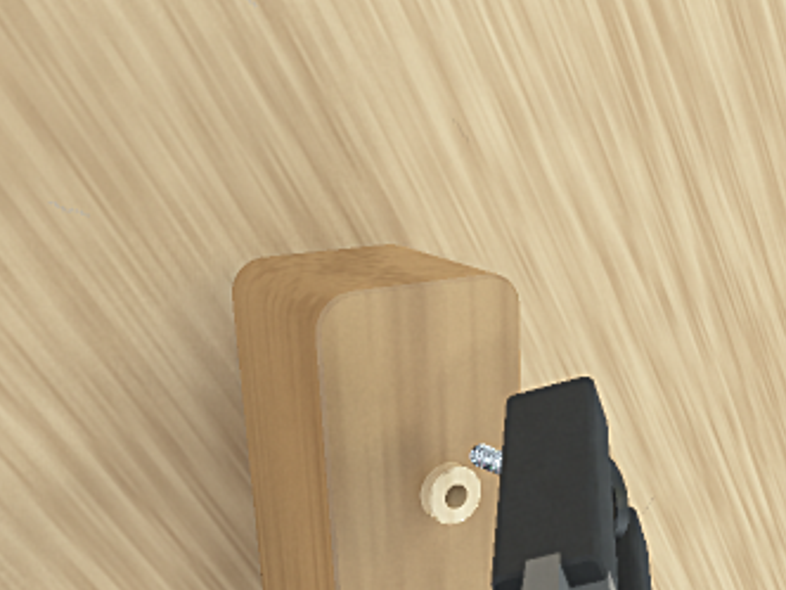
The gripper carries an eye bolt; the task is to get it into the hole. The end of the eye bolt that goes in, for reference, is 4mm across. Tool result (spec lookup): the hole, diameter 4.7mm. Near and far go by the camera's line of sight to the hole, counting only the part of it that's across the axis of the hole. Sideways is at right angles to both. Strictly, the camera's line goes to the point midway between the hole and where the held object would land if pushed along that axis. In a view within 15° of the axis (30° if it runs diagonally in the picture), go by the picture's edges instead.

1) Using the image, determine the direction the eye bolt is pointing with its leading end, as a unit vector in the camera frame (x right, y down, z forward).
[-0.59, -0.22, 0.78]
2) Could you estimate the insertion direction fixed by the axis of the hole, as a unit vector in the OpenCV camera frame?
[-0.59, -0.30, 0.75]
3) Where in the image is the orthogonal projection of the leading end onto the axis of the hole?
(486, 514)
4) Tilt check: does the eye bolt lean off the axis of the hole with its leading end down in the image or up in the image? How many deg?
down, 4°
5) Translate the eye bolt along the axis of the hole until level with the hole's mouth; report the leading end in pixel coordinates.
(449, 438)
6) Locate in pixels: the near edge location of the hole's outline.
(447, 491)
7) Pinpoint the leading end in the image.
(479, 454)
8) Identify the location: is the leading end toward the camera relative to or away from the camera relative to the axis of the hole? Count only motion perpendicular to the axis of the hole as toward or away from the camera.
toward
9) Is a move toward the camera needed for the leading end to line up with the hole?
no
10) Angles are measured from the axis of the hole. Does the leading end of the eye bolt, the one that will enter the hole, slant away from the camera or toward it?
away
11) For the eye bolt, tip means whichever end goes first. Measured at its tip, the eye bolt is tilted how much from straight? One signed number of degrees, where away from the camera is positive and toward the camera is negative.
+3°
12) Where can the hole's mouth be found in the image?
(456, 496)
